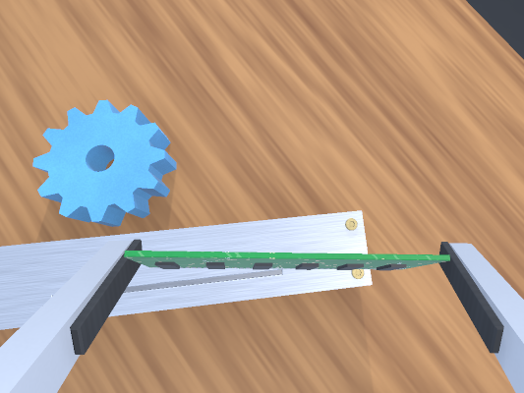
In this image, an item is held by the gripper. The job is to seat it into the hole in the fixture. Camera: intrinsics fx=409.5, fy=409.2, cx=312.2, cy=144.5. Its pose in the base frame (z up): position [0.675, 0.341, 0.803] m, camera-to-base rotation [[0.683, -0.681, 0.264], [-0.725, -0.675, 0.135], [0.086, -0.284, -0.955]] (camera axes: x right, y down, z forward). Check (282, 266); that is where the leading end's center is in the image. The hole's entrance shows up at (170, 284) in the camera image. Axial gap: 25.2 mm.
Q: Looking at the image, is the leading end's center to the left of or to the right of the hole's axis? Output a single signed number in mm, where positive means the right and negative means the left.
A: 44.1
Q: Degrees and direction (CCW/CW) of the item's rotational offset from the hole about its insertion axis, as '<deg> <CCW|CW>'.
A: 6.4 CW
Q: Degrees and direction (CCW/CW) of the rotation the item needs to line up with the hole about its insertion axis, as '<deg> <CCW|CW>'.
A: 6.4 CCW
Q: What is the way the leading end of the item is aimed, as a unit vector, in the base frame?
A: [-0.12, 0.02, -0.99]
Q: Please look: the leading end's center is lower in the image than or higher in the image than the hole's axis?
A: Higher
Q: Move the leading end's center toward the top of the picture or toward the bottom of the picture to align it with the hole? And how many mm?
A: 7.0 mm down
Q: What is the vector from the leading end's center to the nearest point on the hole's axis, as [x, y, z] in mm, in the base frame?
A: [-35.3, 27.3, 0.0]
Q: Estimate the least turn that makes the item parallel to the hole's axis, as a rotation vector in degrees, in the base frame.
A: [-1, -7, 0]
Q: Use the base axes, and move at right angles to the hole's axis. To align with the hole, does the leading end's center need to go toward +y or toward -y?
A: +y
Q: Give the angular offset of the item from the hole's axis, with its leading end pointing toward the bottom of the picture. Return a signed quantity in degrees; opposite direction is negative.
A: 4.2
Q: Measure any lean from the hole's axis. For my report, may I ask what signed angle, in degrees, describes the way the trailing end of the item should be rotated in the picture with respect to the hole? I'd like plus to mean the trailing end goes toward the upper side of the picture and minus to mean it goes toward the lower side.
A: -4.2°
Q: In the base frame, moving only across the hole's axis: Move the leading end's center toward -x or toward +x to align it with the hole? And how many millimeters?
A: 35.3 mm -x
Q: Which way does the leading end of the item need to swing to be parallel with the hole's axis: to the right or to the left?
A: Right
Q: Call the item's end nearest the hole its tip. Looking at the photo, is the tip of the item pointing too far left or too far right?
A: It's pointing too far left.
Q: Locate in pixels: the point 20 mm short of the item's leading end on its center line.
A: (290, 261)
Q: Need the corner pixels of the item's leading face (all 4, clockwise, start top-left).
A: (157, 262), (395, 265), (396, 269), (157, 267)
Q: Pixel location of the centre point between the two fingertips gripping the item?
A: (293, 250)
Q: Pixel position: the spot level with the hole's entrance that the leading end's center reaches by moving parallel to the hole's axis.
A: (281, 266)
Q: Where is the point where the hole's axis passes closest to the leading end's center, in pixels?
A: (152, 287)
